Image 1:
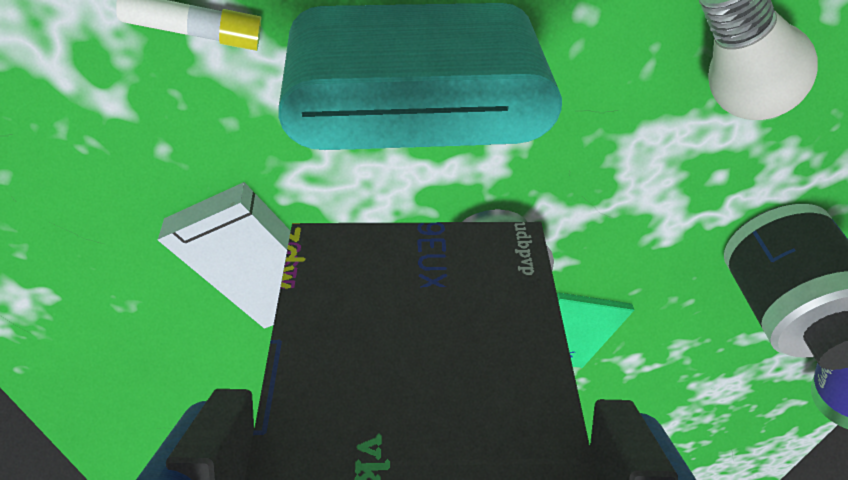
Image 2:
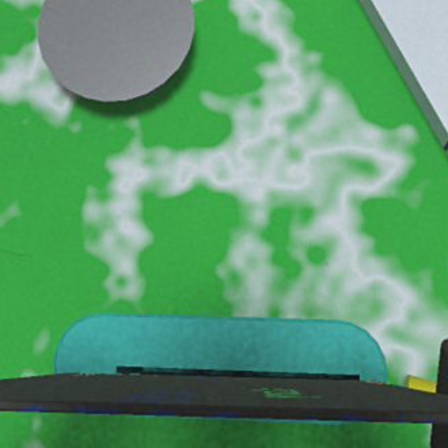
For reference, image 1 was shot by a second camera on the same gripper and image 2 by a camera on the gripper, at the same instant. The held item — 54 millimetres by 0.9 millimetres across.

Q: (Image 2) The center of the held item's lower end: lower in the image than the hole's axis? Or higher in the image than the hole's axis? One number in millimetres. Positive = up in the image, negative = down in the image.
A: -0.1

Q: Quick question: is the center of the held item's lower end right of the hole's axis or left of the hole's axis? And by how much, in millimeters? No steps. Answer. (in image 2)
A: Right, 0.2 mm
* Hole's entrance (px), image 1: (406, 111)
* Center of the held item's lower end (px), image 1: (417, 223)
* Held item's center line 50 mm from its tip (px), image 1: (420, 441)
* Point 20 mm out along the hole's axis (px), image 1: (411, 159)
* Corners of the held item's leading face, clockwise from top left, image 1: (298, 222), (534, 221), (534, 224), (299, 225)
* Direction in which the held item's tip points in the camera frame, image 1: [-0.02, -0.72, 0.69]
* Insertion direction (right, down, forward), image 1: [-0.08, -0.72, 0.69]
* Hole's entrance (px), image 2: (235, 374)
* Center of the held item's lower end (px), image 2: (220, 379)
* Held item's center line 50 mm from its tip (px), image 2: (208, 391)
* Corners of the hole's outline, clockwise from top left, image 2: (119, 366), (356, 374), (356, 382), (119, 373)
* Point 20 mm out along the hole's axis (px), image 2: (228, 375)
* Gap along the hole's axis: 42.3 mm
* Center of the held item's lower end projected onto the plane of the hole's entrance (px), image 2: (236, 374)
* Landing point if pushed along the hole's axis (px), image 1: (405, 111)
